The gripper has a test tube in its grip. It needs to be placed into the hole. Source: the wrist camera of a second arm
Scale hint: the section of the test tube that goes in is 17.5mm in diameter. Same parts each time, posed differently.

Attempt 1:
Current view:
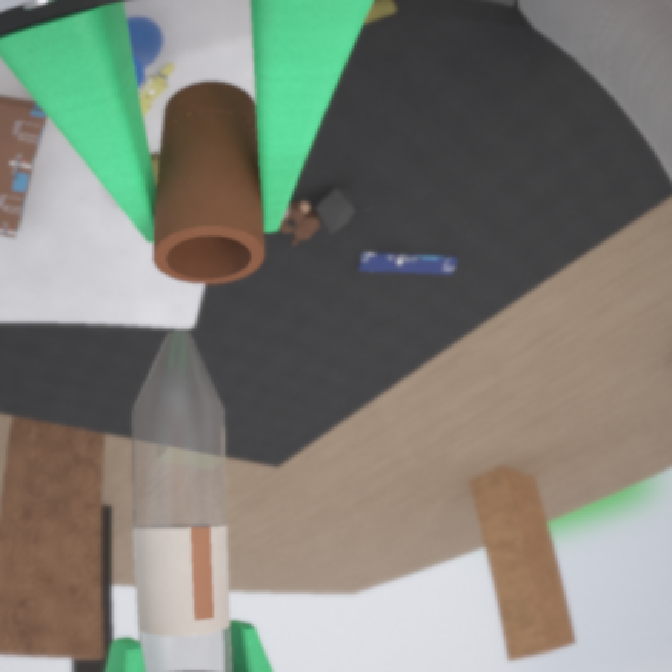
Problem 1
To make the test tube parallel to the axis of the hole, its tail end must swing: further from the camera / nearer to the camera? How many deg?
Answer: Nearer, 2 degrees
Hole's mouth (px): (208, 258)
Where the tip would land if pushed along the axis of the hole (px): (180, 256)
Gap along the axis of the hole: 18.2 mm

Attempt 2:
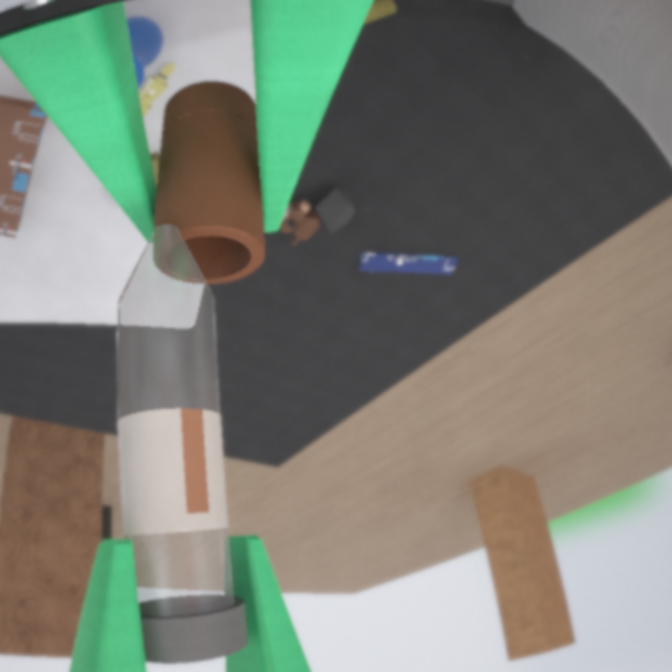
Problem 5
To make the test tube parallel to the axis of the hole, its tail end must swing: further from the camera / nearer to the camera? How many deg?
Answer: Nearer, 2 degrees
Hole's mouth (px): (208, 258)
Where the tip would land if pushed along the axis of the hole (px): (166, 229)
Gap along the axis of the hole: 0.2 mm

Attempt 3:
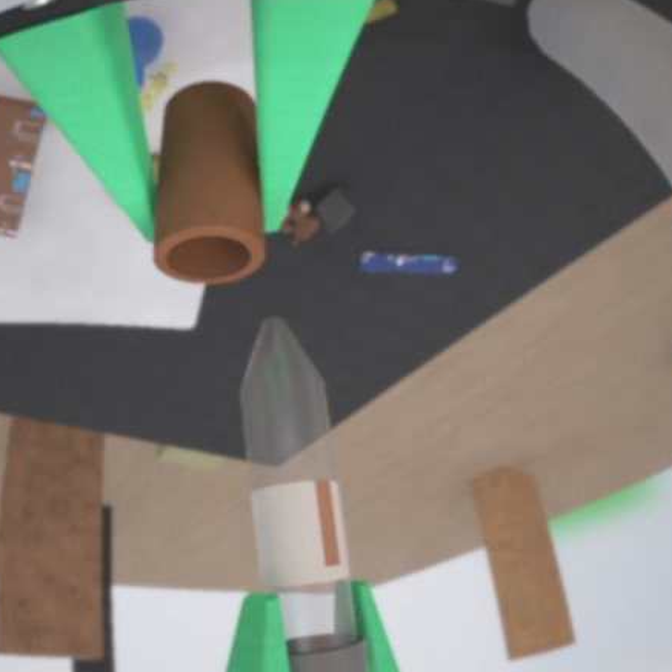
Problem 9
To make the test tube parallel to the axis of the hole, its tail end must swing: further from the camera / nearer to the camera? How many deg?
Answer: Further, 4 degrees
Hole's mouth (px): (208, 258)
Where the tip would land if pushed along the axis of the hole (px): (271, 275)
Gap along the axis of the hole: 11.9 mm

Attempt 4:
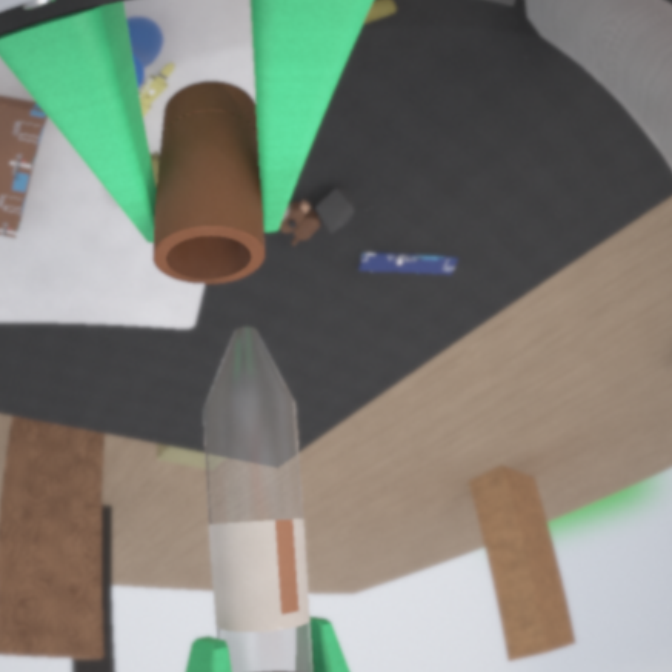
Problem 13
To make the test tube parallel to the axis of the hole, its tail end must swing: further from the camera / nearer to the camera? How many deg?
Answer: 0 degrees
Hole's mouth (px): (208, 258)
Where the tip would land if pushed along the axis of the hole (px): (242, 254)
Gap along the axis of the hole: 18.1 mm

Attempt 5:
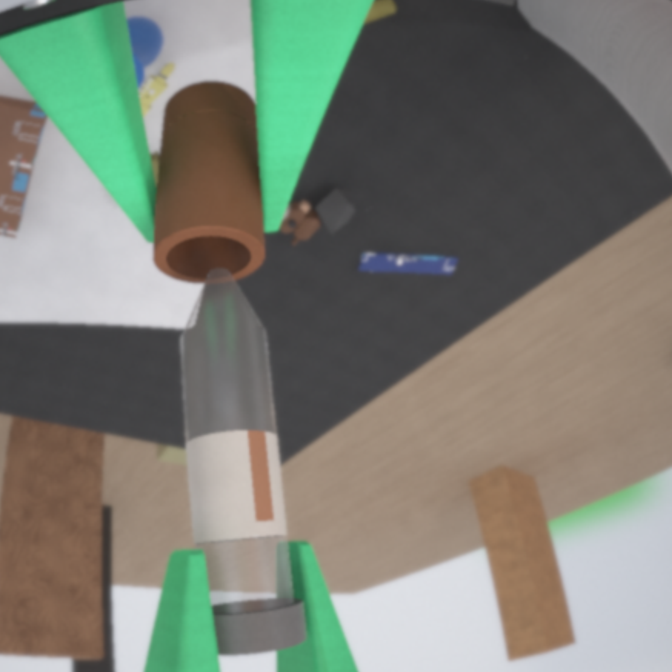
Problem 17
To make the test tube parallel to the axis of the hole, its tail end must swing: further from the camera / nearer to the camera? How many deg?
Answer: Further, 2 degrees
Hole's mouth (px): (208, 258)
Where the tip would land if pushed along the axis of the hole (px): (219, 263)
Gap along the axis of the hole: 2.5 mm

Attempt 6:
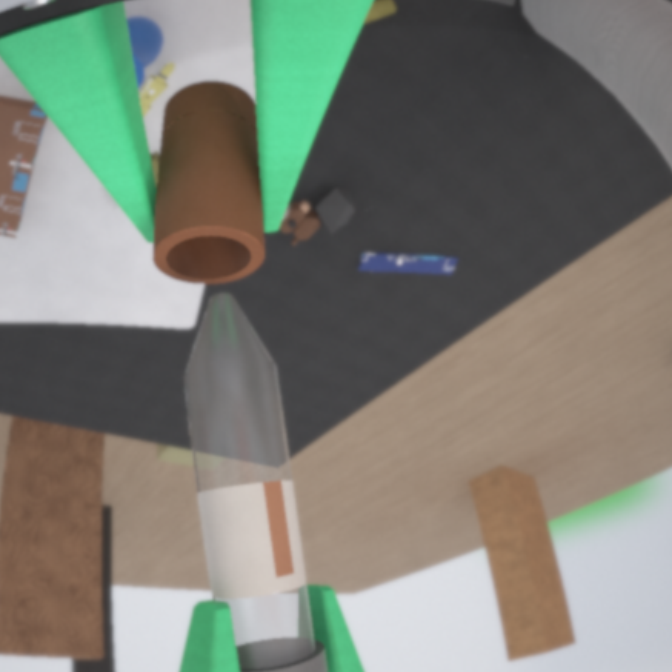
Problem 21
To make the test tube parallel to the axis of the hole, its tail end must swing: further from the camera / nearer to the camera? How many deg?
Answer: Nearer, 2 degrees
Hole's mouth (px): (208, 258)
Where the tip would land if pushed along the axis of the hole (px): (220, 248)
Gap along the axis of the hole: 11.8 mm

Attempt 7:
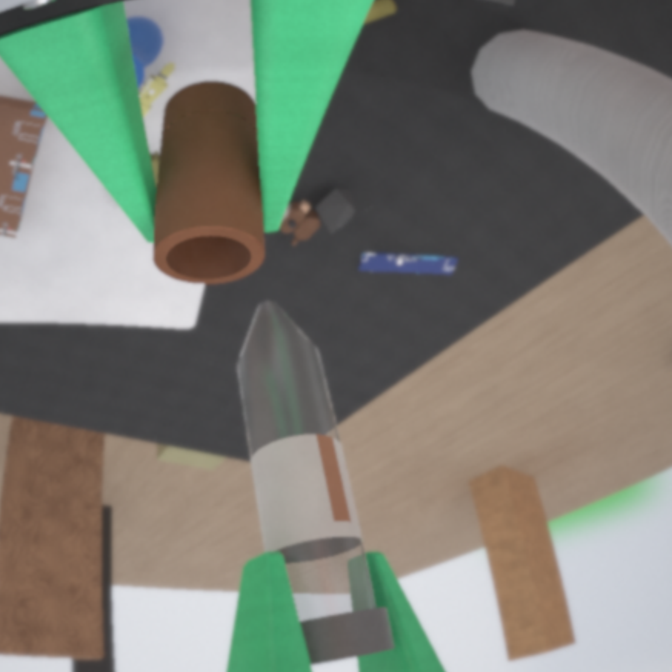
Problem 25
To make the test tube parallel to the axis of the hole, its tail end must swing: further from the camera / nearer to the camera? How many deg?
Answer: Further, 16 degrees
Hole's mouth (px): (208, 258)
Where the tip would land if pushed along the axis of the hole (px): (266, 278)
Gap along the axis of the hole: 7.5 mm

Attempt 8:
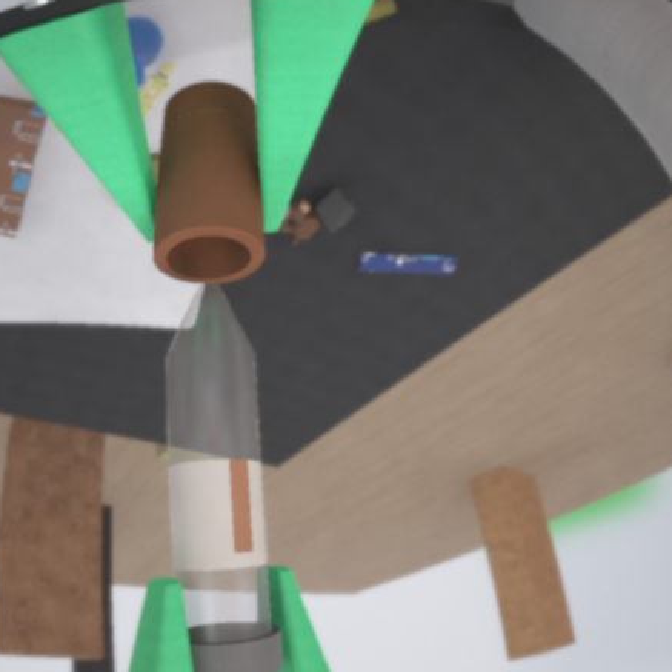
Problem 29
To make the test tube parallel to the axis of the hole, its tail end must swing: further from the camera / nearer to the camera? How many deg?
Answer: 0 degrees
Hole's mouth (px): (208, 258)
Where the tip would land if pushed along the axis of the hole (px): (208, 258)
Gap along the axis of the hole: 7.2 mm
